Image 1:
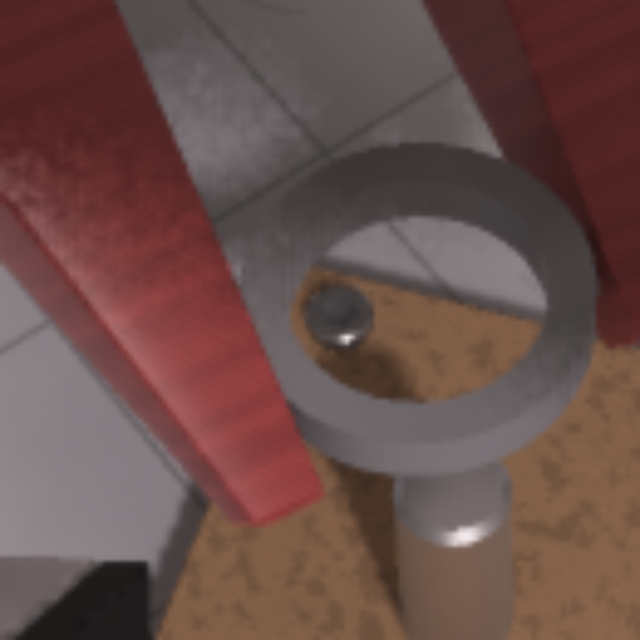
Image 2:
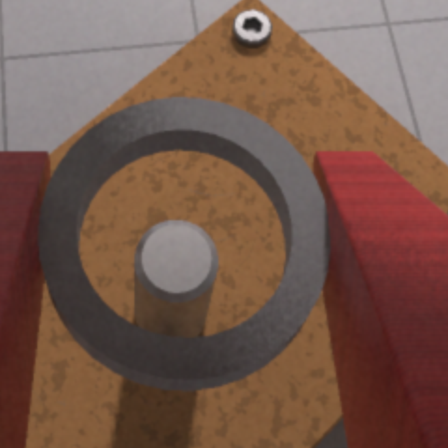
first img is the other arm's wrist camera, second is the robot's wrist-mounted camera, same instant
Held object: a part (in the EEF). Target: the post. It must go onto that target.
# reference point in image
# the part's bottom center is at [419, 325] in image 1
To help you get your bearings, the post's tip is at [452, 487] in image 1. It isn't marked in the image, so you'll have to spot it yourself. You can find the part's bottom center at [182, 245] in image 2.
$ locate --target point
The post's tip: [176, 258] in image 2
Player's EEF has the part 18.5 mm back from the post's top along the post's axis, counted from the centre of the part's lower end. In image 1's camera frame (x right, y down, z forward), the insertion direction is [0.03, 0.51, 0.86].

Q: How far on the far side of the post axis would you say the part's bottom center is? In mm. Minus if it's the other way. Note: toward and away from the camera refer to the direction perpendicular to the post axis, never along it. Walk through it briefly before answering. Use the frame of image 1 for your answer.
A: Image 1: bottom at [419, 325], post at [452, 487]
Image 2: bottom at [182, 245], post at [176, 258]
Let g be the gap along the axis, d the offset away from image 1's camera, and s the offset to the right in image 1
s ≈ -2.1 mm
In image 1 it looks 12.8 mm out along the axis: 0.49 g + 0.87 d + 0.01 s = 12.8
In image 2 it looks 1.3 mm out along the axis: 0.31 g - 0.89 d + 0.34 s = 1.3
Solving: g = 18.6 mm, d = 4.2 mm
=> 4.2
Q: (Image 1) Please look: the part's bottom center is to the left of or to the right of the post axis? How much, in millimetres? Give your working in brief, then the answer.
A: Bottom at [419, 325], post at [452, 487]
Gap along the axis ≈ 18.5 mm
Pushed straight on, it lands at [425, 444]
Its miss has a component of 24.9 px left
Scale that way ≈ 12.09 px/mm
Offset = 24.9 / 12.09 = 2.1 mm
=> Left, 2.1 mm
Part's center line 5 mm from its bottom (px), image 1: [417, 290]
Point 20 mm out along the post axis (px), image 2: [183, 195]
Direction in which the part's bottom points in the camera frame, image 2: [-0.02, 0.52, 0.86]
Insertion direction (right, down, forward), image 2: [-0.02, 0.51, 0.86]
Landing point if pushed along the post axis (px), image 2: [176, 297]
